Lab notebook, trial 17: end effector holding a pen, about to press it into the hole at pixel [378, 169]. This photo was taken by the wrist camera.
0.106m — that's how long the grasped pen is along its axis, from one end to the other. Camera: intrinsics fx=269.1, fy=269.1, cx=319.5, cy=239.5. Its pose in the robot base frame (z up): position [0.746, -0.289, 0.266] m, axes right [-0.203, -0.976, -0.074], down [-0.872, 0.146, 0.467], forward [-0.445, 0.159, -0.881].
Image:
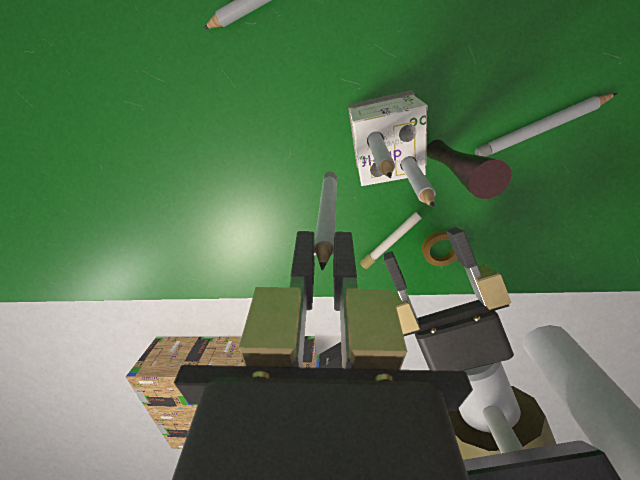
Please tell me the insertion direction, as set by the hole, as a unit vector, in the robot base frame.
[0.16, 0.00, -0.99]
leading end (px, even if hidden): (330, 177)
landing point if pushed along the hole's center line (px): (330, 170)
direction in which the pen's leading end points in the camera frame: [0.06, -0.58, 0.81]
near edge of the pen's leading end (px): (329, 172)
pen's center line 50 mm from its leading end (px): (327, 209)
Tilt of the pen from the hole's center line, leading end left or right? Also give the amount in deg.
right, 1°
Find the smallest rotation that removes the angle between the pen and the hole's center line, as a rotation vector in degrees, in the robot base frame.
[1, -2, 0]
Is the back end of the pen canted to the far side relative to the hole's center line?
no
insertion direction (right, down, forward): [0.04, -0.60, 0.80]
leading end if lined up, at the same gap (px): (380, 176)
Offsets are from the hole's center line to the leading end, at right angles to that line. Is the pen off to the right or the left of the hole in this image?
The left
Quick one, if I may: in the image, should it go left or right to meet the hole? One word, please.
right
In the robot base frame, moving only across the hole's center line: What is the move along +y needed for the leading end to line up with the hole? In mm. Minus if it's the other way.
-38
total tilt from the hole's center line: 2°
